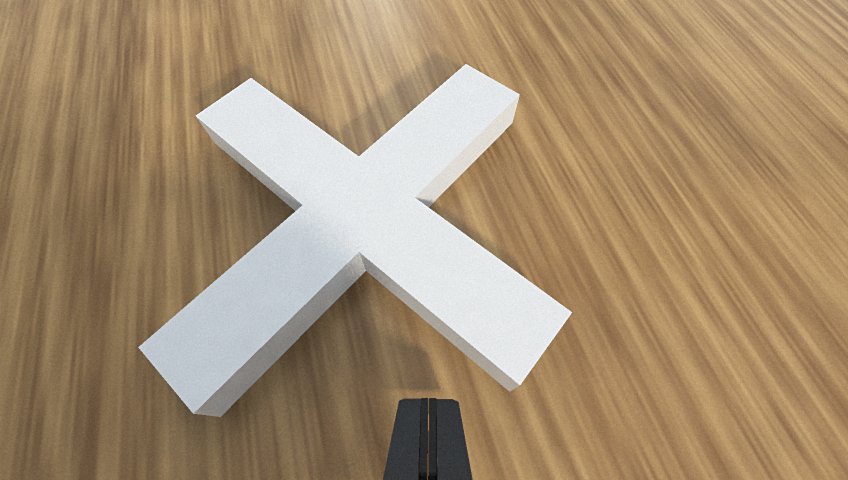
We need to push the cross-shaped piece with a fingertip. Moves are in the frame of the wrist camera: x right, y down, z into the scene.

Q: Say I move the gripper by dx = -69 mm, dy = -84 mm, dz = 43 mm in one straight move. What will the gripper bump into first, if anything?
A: The cross-shaped piece

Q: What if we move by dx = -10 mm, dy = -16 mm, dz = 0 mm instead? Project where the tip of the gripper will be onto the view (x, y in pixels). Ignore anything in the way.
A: [394, 352]
